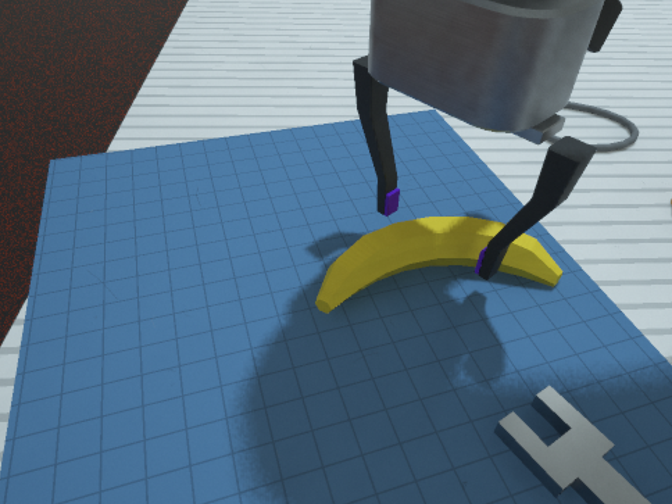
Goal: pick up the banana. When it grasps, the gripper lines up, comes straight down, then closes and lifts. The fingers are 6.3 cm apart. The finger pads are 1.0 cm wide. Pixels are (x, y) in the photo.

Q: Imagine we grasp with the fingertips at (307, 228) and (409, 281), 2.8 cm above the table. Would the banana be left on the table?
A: Yes
